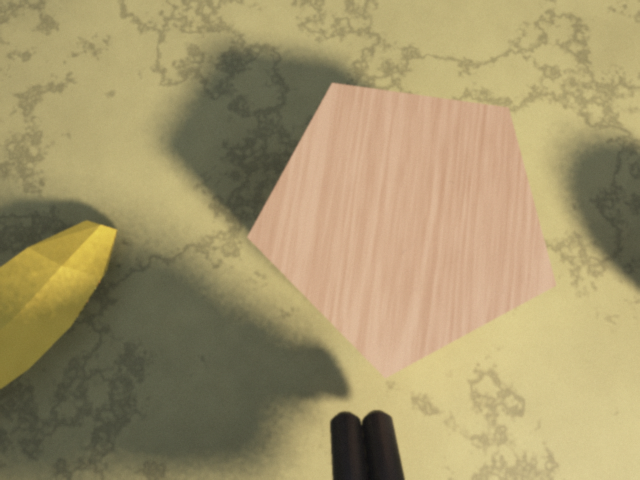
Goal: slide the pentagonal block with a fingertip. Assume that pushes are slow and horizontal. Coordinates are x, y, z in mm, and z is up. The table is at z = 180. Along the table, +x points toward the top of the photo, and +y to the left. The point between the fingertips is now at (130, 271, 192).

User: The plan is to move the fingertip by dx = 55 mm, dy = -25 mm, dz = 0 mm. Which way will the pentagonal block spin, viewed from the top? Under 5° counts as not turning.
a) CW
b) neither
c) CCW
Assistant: c

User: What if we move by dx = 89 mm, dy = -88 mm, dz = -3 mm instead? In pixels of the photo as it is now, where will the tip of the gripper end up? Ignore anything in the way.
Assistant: (601, 150)

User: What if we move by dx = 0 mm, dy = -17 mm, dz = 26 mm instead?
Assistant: (444, 460)

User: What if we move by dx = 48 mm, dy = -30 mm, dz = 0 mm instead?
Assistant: (447, 265)

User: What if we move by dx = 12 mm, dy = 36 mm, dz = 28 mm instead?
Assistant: (219, 409)

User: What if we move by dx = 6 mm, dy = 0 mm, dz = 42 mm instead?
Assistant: (383, 465)
